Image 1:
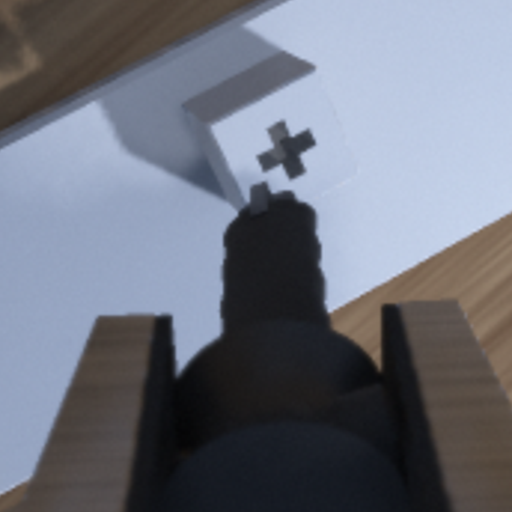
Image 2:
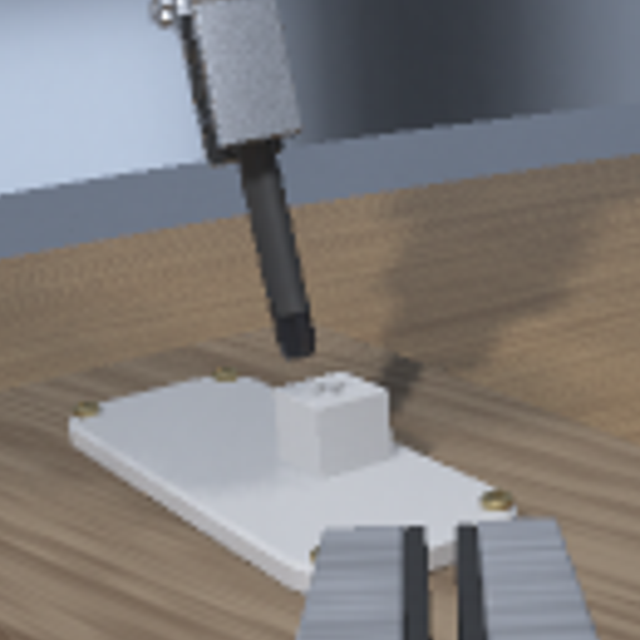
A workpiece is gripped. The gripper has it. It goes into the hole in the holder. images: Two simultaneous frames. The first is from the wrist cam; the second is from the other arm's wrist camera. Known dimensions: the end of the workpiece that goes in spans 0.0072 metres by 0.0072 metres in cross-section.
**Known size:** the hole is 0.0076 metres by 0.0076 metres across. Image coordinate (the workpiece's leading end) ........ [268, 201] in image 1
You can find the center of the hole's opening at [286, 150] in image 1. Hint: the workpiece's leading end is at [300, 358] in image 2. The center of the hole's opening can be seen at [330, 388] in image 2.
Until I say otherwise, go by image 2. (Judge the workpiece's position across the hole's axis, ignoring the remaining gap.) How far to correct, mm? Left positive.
-5 mm

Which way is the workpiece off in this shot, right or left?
It's off to the left.

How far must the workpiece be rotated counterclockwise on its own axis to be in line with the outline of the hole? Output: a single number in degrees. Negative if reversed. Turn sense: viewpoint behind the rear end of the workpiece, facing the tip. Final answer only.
2

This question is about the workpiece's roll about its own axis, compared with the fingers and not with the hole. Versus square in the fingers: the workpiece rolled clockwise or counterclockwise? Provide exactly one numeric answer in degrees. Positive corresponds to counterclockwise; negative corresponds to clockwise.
19

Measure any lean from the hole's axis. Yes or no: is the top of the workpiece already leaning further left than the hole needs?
yes

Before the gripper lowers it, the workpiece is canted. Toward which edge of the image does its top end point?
Left

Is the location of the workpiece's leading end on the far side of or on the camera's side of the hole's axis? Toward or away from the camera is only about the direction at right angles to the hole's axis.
Far side

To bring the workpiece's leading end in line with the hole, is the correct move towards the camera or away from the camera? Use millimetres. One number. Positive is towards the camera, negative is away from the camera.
3

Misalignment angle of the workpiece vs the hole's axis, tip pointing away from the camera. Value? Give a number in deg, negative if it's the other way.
-15

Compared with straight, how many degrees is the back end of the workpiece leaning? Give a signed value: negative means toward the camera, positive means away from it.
+15°
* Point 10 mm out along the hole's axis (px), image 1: [312, 170]
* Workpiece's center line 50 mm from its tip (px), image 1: [278, 441]
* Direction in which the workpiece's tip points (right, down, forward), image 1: [-0.02, -0.45, 0.89]
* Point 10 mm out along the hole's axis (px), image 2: [326, 336]
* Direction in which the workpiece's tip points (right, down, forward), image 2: [0.21, 0.97, 0.12]
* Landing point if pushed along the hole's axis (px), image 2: [302, 385]
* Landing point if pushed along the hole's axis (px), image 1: [256, 190]
